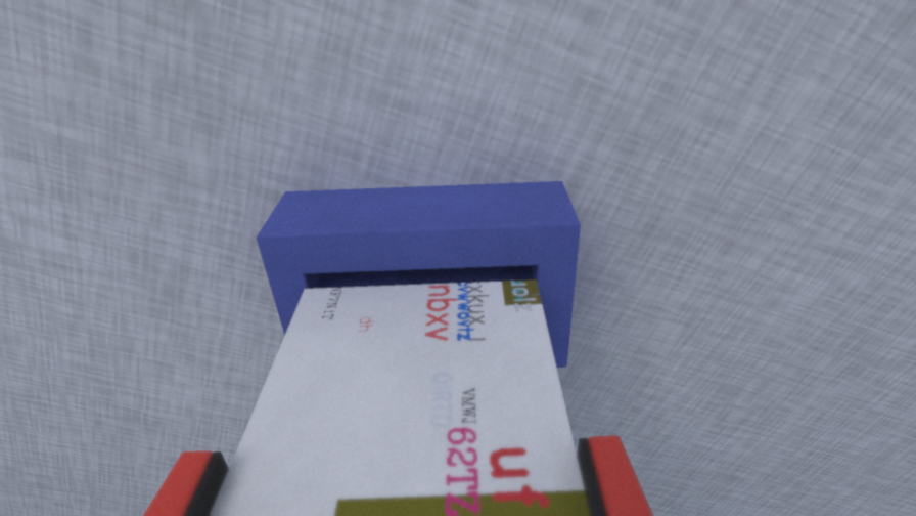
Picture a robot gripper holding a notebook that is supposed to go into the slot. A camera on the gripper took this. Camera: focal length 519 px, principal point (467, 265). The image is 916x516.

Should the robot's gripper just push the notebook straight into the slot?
Yes. It's lined up and straight, so slide it straight in.
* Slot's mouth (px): (422, 283)
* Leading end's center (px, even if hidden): (421, 291)
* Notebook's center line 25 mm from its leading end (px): (416, 346)
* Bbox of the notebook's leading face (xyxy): [307, 280, 534, 302]
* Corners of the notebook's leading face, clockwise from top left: (307, 288), (534, 280), (533, 294), (311, 302)
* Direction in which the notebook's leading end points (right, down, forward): [-0.02, -0.55, 0.84]
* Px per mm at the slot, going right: 3.2
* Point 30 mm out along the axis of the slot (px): (416, 348)
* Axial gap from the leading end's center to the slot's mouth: 4.3 mm
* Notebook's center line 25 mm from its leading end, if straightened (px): (416, 346)
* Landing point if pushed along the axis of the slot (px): (422, 283)
